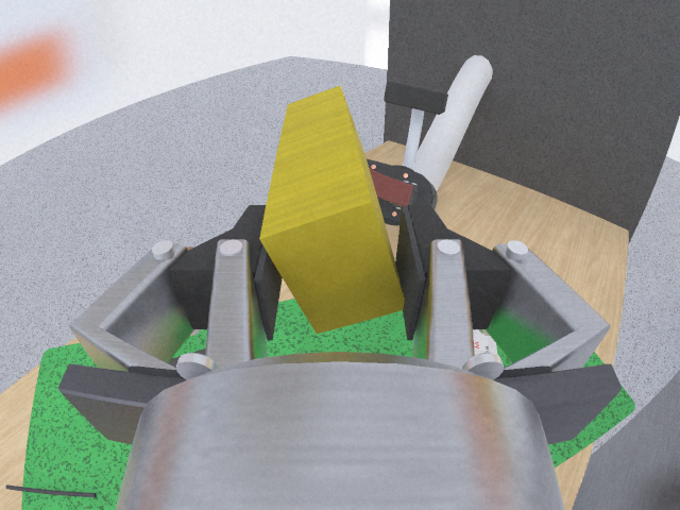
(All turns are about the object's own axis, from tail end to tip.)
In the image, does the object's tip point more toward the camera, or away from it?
Away
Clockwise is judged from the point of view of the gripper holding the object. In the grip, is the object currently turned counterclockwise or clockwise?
Counterclockwise
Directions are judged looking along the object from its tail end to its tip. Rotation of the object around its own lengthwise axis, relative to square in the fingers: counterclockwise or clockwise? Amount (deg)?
19° counterclockwise
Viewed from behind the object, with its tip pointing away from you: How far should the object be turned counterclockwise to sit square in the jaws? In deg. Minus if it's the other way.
-19
